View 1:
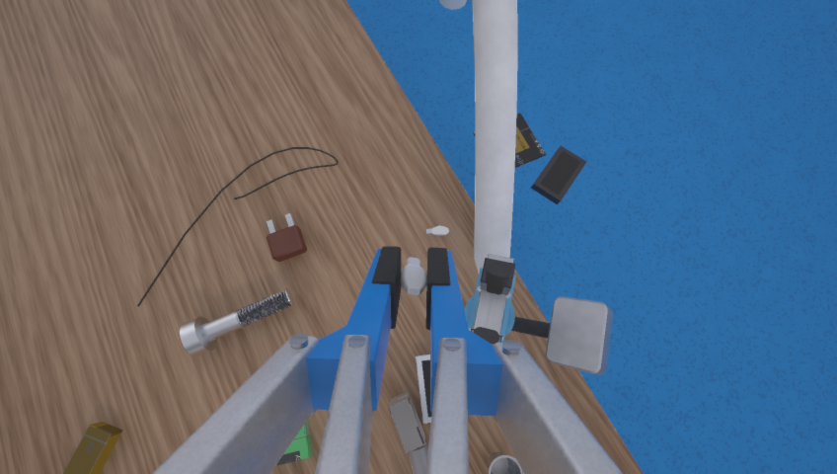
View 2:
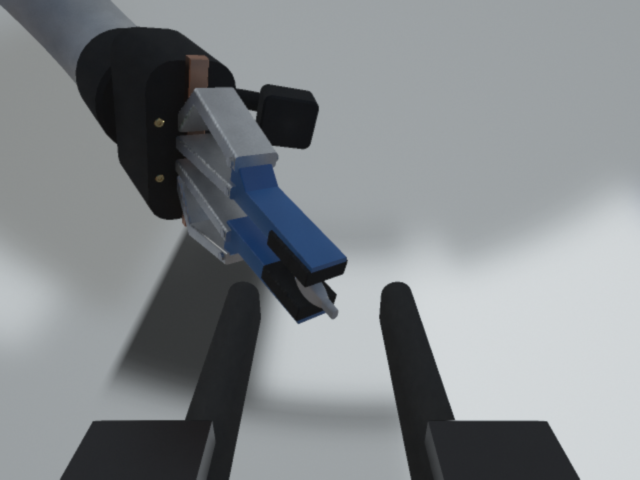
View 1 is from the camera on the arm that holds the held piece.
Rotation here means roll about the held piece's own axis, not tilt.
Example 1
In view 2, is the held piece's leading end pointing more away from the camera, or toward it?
Toward

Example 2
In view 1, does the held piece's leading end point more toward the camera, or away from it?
Away

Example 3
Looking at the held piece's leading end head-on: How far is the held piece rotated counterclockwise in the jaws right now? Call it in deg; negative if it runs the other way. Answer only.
11

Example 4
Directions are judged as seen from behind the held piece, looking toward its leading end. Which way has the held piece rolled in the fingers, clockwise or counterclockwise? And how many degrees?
11° clockwise
